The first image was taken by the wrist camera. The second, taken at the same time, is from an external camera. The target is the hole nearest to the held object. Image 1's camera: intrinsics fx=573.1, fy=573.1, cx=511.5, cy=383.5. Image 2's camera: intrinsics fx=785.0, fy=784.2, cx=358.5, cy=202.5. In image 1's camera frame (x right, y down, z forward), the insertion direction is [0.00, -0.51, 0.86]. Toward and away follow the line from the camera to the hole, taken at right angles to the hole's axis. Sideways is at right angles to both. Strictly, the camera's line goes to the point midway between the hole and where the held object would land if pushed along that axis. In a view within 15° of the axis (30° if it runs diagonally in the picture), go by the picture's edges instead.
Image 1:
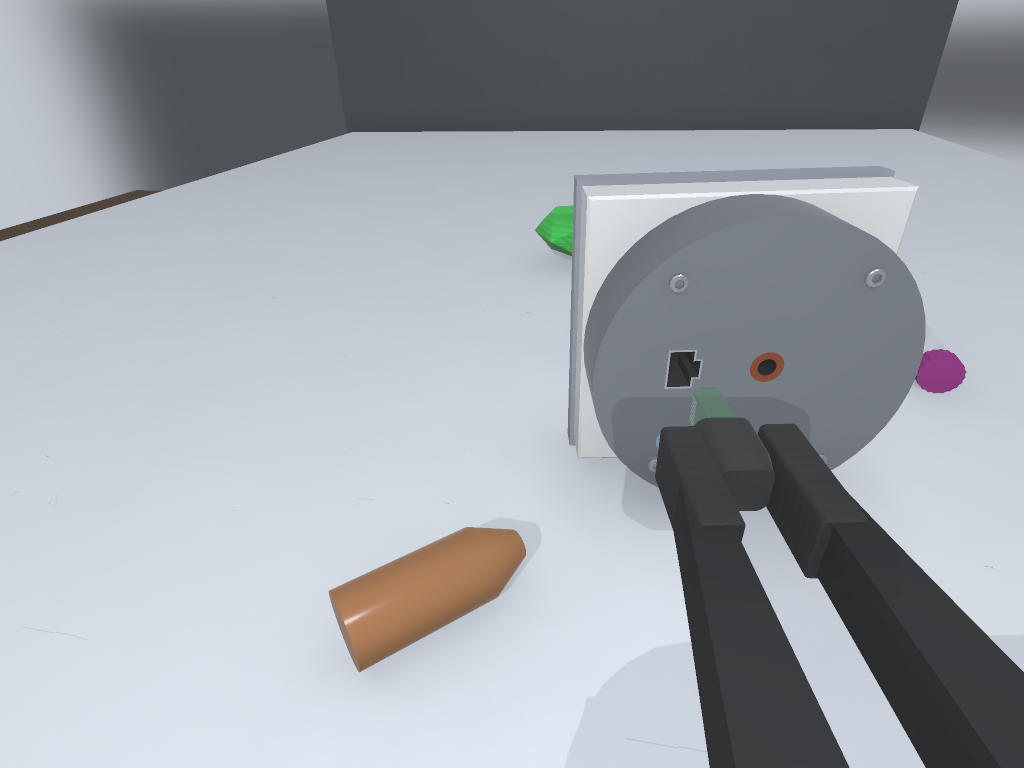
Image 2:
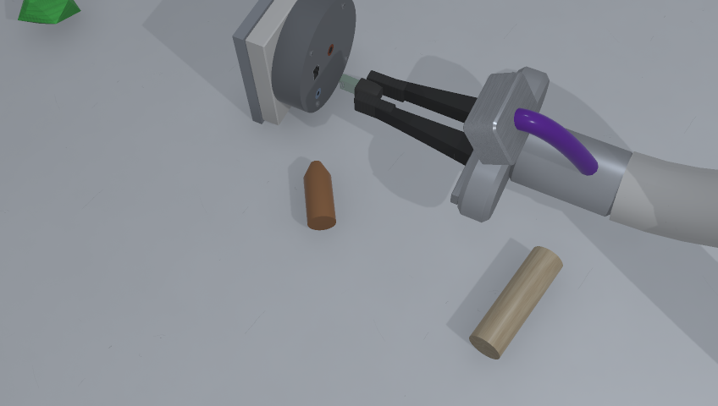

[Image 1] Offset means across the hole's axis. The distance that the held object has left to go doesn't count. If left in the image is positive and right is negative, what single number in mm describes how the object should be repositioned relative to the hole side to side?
+0.8 mm
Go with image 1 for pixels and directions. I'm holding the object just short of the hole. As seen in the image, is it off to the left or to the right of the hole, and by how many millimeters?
To the right, 0.8 mm
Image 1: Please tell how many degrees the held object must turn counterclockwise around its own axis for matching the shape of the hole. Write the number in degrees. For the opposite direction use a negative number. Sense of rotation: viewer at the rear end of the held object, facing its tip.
0
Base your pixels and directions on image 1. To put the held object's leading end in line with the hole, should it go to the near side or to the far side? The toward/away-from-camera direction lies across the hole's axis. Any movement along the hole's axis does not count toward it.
Far side
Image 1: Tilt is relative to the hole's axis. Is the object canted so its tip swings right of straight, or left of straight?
Right
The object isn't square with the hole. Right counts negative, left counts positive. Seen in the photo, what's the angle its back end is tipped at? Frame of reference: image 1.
2°
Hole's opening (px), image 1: (680, 369)
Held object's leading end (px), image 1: (703, 406)
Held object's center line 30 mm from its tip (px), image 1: (738, 478)
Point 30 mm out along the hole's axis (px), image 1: (709, 425)
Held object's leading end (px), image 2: (341, 81)
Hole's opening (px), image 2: (315, 72)
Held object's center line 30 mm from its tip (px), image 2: (374, 94)
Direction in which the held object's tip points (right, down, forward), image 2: [-0.89, -0.39, 0.25]
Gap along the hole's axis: 23.6 mm
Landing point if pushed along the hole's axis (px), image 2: (315, 71)
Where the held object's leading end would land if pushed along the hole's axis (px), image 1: (680, 364)
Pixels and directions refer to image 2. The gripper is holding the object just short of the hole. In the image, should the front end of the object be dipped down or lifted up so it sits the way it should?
down
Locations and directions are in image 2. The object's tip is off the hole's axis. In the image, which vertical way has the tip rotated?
Up
